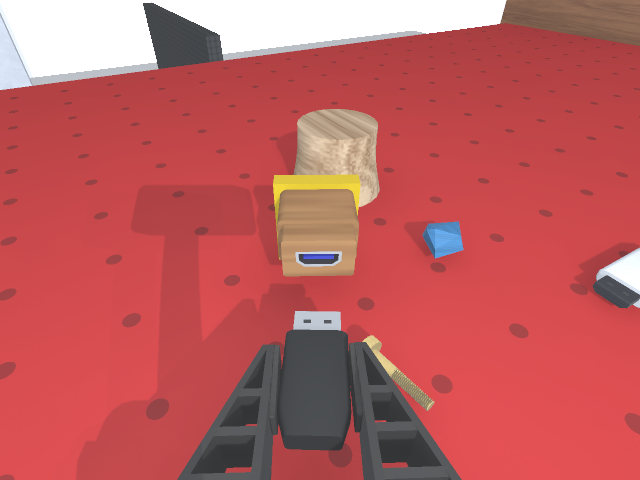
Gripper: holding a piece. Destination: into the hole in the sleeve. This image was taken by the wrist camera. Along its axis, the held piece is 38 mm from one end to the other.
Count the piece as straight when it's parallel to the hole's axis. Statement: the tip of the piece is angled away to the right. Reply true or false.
true
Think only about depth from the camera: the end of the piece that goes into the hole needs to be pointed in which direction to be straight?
Toward the camera
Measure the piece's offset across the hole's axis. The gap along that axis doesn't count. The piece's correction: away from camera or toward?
Toward the camera.
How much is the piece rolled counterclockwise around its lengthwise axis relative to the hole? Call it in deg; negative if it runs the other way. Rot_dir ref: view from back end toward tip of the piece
0.7
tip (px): (317, 315)
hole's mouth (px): (318, 259)
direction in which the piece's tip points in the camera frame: [0.03, -0.59, 0.80]
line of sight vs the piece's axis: 48.5°
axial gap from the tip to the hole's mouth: 25 mm
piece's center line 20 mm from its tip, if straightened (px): (319, 374)
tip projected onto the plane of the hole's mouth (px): (316, 261)
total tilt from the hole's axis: 3.6°
